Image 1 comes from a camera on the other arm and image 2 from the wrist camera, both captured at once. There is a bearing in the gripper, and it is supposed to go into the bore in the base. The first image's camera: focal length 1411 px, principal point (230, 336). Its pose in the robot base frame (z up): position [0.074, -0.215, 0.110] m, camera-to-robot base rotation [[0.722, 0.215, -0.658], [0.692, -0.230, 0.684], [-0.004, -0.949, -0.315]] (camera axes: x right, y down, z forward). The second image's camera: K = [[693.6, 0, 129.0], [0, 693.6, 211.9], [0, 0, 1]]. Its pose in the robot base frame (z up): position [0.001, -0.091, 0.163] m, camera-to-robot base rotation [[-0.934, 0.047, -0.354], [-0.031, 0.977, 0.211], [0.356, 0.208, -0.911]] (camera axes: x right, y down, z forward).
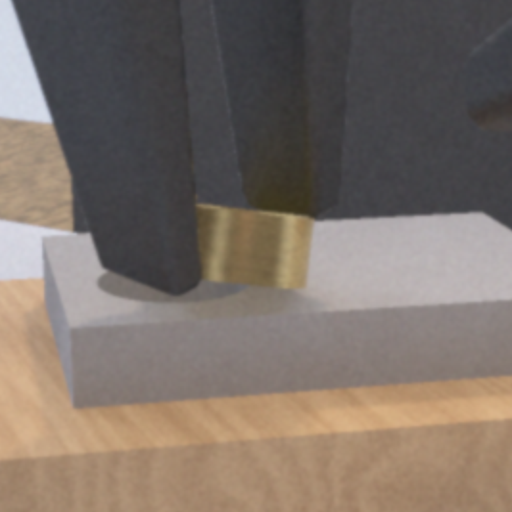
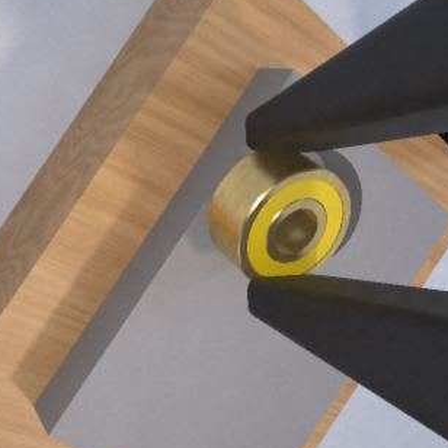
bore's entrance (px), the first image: (174, 280)
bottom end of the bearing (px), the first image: (227, 278)
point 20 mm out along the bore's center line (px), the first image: (171, 158)
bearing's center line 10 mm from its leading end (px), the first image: (235, 214)
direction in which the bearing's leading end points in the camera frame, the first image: [-0.12, 0.99, 0.09]
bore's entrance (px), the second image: (312, 207)
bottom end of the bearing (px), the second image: (263, 205)
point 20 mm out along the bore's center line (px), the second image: (378, 230)
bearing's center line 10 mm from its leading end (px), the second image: (294, 229)
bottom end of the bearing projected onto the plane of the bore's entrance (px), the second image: (254, 202)
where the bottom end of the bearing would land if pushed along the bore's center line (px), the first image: (227, 299)

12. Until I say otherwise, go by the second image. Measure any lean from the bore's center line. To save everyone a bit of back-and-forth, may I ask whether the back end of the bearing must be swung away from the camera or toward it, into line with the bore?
Toward

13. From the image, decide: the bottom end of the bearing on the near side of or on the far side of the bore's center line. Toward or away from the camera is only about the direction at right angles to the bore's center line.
near side

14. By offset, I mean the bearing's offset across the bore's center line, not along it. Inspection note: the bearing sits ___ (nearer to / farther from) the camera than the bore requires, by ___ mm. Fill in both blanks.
Nearer to, 13.5 mm

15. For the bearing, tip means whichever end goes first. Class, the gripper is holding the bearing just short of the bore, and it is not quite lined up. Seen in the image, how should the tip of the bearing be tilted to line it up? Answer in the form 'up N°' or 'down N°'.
down 12°

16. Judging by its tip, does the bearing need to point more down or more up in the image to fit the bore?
down
